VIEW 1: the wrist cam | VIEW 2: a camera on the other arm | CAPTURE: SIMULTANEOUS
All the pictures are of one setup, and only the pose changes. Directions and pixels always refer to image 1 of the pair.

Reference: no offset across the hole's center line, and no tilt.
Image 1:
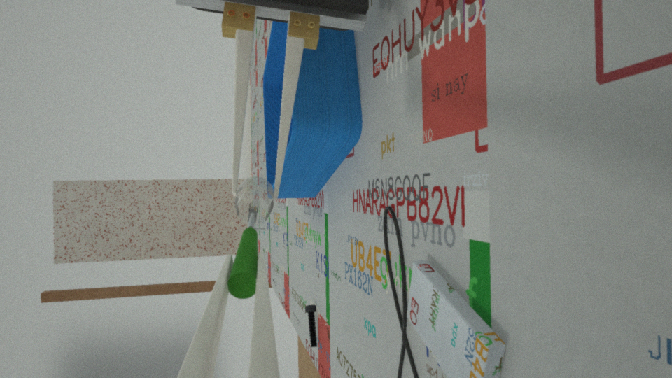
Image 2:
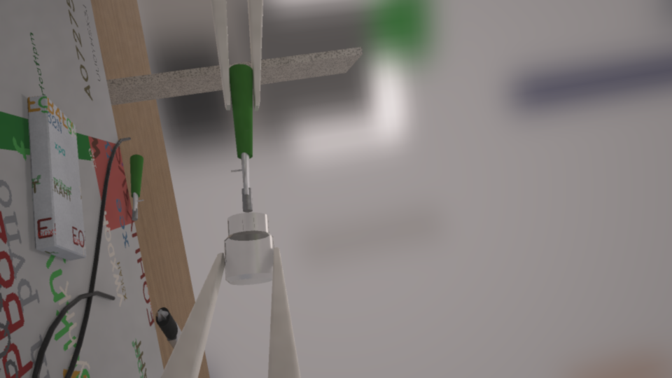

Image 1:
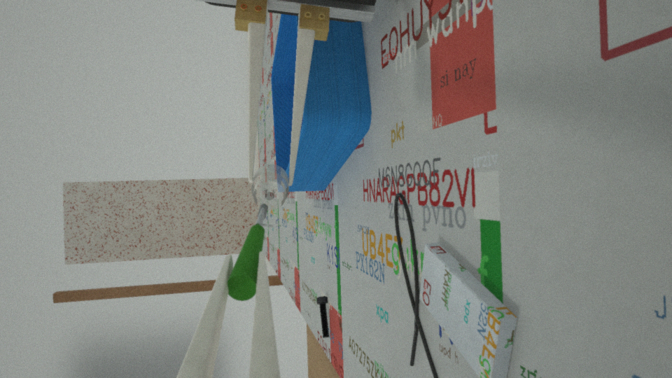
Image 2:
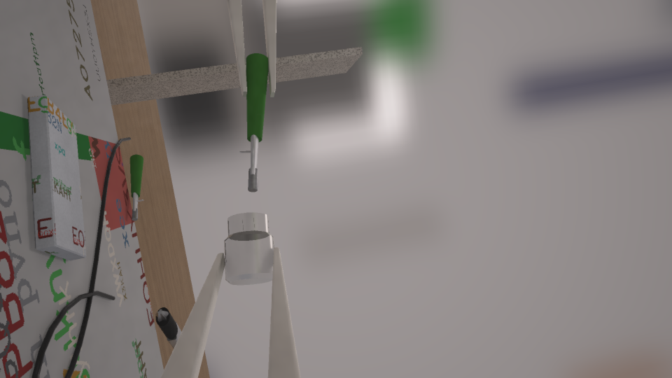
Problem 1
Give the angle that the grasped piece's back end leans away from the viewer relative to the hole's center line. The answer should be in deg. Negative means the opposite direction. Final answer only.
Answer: 3.8
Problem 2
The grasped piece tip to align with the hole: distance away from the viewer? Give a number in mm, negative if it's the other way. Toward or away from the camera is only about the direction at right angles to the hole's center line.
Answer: -1
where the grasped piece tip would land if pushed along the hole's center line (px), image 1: [265, 198]
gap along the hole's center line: 11 mm

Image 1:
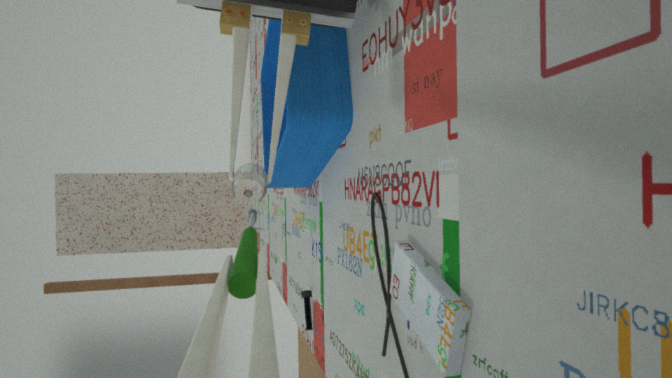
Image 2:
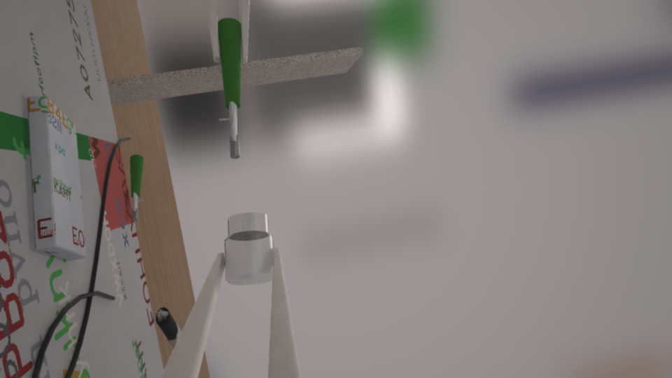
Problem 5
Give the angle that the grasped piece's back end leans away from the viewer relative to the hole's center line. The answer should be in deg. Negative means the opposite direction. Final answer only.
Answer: -0.7
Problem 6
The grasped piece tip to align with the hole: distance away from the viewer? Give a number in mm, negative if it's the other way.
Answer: 1
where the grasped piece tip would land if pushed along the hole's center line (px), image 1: [255, 193]
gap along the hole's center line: 25 mm

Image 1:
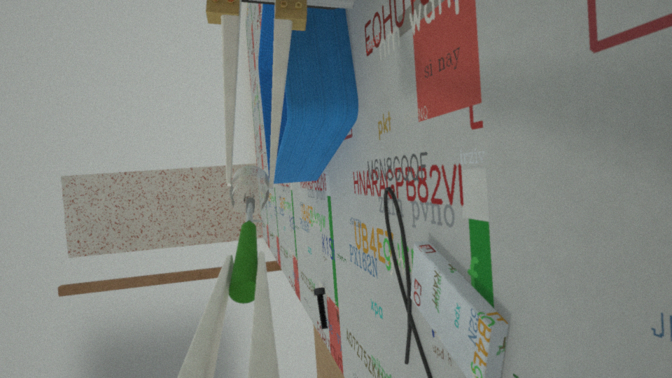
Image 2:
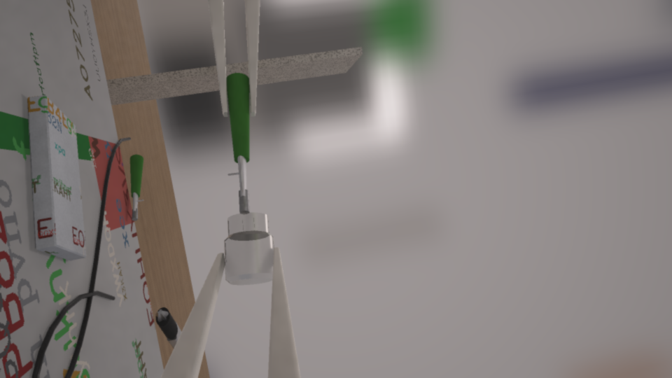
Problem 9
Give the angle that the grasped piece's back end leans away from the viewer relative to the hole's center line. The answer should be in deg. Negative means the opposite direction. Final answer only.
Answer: 5.5
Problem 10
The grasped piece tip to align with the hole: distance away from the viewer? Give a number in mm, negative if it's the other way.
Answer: 1
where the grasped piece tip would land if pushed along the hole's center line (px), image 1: [251, 199]
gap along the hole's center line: 2 mm
